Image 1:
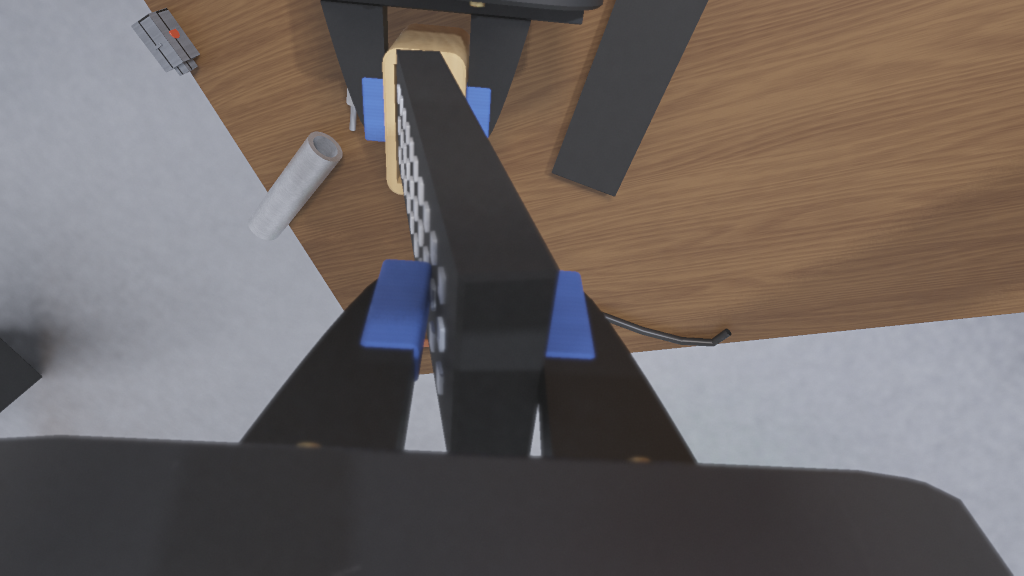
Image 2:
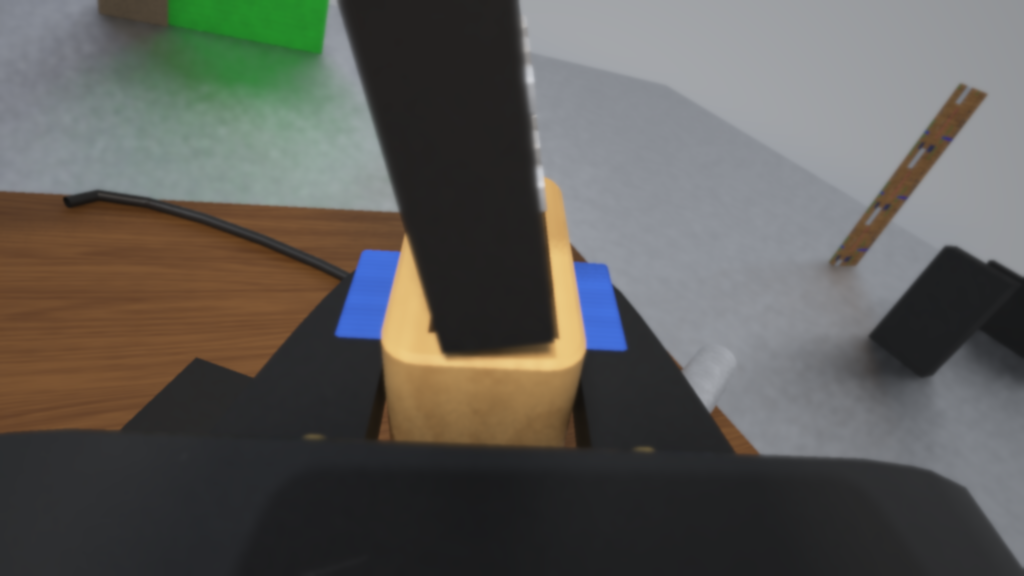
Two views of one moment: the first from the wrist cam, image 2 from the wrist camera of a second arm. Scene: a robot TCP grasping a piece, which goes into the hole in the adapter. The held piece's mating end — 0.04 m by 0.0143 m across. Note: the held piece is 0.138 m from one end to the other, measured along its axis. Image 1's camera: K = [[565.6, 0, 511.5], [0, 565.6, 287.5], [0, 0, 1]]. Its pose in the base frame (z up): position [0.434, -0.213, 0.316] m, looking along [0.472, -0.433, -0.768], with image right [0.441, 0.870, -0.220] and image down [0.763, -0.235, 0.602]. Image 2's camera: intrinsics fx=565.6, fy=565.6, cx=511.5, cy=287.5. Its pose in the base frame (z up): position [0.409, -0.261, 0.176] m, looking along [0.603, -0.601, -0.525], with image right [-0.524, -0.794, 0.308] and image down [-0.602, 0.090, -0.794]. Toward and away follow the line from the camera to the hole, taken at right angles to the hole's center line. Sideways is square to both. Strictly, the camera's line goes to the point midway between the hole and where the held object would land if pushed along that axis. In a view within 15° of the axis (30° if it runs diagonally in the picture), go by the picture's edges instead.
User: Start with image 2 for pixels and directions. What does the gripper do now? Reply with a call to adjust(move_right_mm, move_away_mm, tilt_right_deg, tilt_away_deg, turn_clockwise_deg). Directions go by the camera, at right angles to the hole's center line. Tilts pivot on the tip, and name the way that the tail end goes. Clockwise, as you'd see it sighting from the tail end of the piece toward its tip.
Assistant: adjust(-0.8, 7.7, 12, 1, 0)
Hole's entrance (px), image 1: (420, 129)
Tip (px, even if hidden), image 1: (418, 110)
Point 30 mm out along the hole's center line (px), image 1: (409, 160)
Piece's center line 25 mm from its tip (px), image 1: (425, 134)
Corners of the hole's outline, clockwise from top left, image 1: (393, 63), (447, 68), (444, 187), (396, 183)
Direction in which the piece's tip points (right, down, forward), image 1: [-0.22, -0.56, 0.80]
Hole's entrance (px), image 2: (495, 245)
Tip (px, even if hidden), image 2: (499, 258)
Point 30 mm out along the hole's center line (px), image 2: (509, 60)
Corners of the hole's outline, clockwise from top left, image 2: (450, 179), (542, 185), (559, 339), (427, 332)
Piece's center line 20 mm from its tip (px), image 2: (478, 136)
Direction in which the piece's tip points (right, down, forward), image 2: [0.13, 0.77, 0.63]
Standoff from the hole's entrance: 3 mm
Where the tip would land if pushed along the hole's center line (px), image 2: (498, 273)
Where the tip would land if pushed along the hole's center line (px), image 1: (419, 107)

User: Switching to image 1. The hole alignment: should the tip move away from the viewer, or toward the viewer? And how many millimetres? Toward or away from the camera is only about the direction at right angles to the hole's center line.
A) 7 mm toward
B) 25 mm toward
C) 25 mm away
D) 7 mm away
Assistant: D

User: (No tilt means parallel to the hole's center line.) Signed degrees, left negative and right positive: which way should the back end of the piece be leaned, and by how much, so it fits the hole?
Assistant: -11.0°

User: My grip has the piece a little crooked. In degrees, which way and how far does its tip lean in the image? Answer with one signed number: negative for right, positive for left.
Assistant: 11.0°
